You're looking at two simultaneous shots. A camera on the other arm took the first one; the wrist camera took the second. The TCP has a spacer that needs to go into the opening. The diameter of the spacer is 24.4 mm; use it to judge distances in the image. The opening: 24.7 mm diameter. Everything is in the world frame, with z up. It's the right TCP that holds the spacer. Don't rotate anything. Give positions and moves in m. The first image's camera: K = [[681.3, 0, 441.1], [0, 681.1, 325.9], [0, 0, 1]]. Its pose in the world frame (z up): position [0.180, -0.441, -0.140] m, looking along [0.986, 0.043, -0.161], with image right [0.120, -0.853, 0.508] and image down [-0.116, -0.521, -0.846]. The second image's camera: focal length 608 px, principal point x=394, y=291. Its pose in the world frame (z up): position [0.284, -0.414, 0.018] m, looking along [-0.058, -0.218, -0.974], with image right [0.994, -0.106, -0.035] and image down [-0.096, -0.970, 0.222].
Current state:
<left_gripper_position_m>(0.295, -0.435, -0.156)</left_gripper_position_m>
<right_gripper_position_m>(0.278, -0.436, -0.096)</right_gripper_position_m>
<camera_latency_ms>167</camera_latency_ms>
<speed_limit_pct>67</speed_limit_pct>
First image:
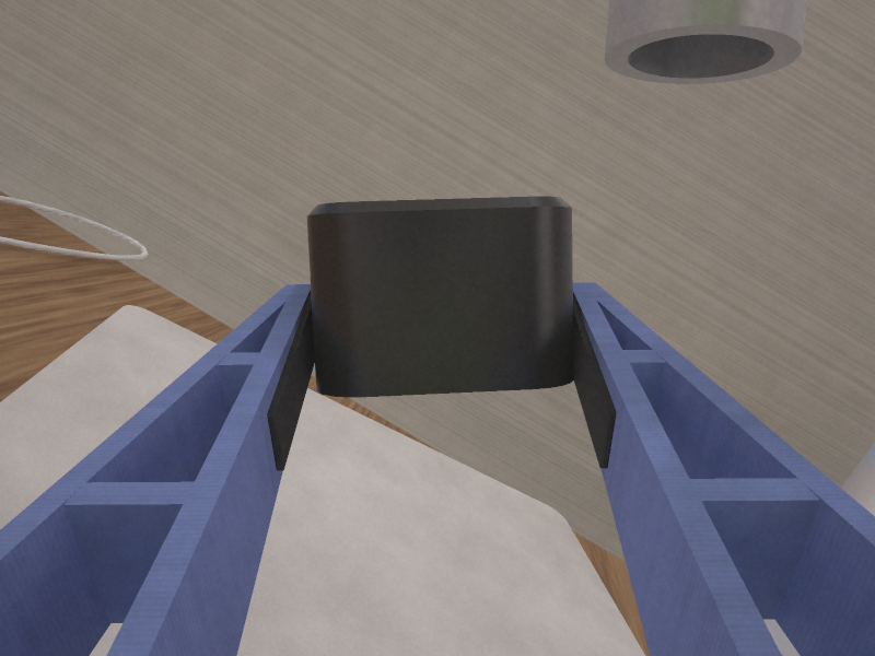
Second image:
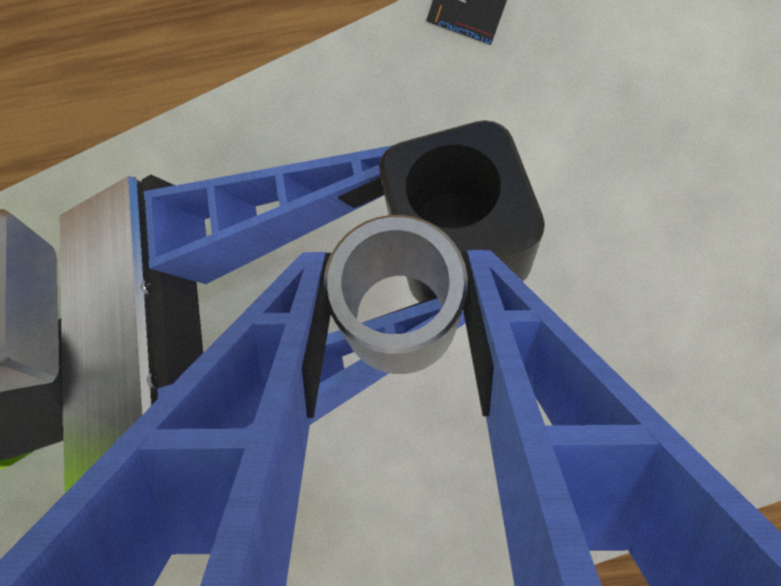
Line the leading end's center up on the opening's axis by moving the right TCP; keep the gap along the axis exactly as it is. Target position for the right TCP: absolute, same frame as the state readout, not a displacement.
(0.293, -0.403, -0.117)
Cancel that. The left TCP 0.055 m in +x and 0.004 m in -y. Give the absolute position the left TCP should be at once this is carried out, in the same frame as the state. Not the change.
(0.350, -0.439, -0.156)
